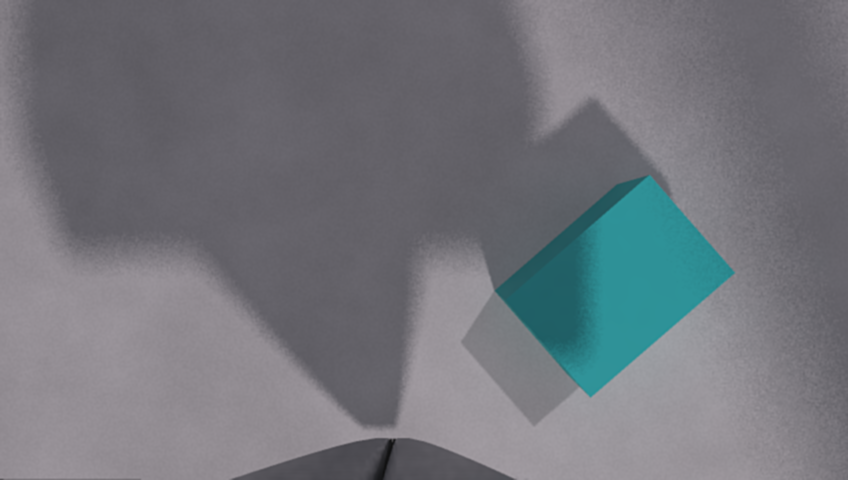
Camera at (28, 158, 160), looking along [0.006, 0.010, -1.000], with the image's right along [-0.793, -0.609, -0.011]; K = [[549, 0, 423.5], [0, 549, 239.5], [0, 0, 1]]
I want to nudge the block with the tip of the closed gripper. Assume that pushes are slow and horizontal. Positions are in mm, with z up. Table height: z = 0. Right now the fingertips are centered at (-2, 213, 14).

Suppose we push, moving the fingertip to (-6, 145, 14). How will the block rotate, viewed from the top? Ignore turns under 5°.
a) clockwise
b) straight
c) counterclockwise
a
